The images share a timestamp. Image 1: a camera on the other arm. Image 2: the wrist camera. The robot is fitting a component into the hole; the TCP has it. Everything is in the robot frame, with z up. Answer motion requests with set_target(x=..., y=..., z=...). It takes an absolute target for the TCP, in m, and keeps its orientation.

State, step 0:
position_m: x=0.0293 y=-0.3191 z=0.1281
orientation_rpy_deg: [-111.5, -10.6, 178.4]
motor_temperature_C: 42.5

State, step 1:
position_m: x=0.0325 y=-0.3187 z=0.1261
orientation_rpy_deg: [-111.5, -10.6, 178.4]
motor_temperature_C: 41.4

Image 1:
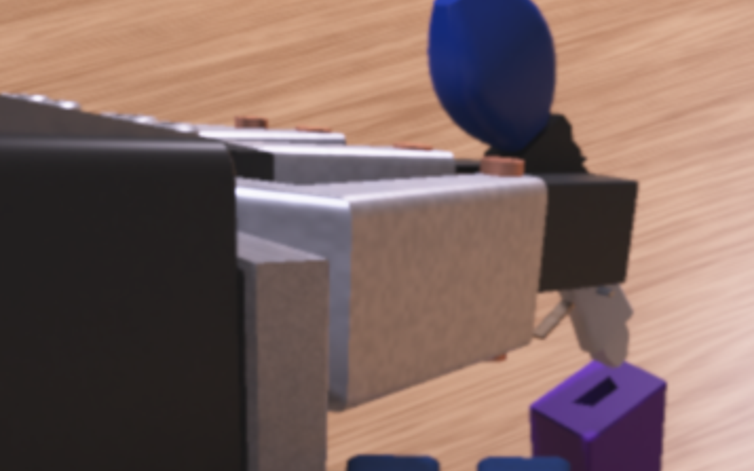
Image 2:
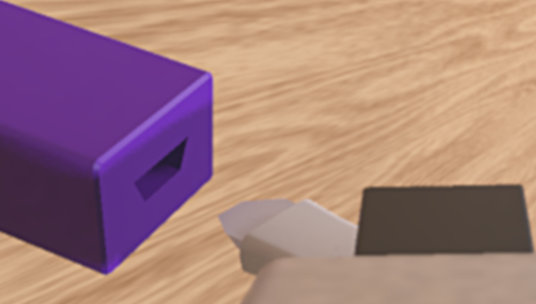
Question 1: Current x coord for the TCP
0.0325

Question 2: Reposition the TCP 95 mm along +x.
set_target(x=0.1275, y=-0.3187, z=0.1261)

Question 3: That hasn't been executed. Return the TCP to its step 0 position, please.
set_target(x=0.0293, y=-0.3191, z=0.1281)

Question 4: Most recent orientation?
[-111.5, -10.6, 178.4]
